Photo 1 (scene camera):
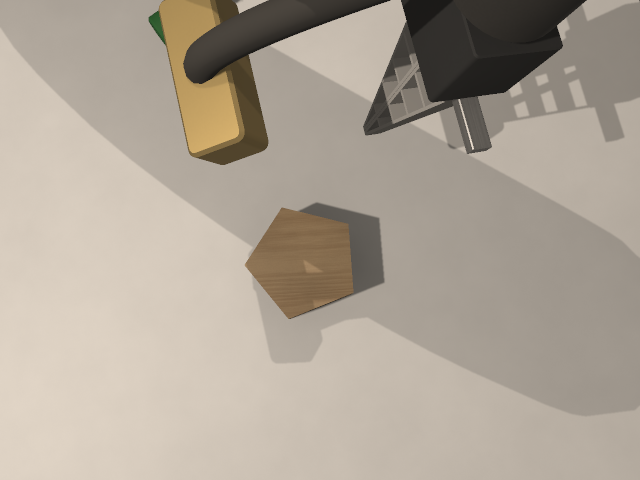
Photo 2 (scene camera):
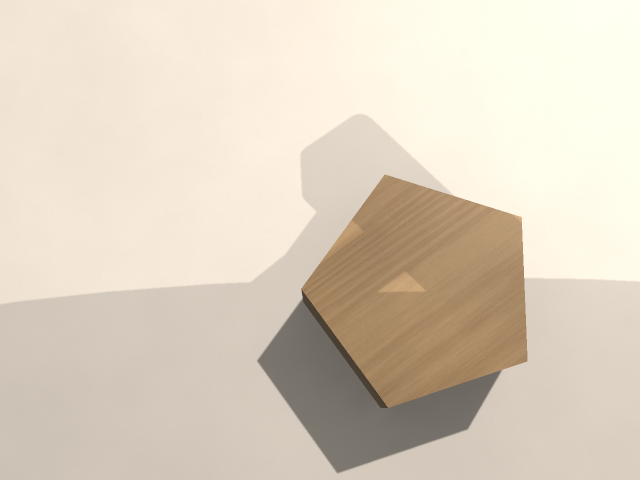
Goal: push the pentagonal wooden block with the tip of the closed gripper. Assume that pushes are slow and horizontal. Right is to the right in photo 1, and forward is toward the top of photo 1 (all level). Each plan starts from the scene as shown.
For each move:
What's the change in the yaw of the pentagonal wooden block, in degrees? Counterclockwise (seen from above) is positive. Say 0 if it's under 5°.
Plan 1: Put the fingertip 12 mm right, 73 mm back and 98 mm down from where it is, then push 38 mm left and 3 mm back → 0
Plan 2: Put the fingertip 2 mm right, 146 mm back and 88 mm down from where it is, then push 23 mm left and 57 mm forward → 16
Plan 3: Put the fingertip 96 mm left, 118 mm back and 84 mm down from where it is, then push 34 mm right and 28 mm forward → 0
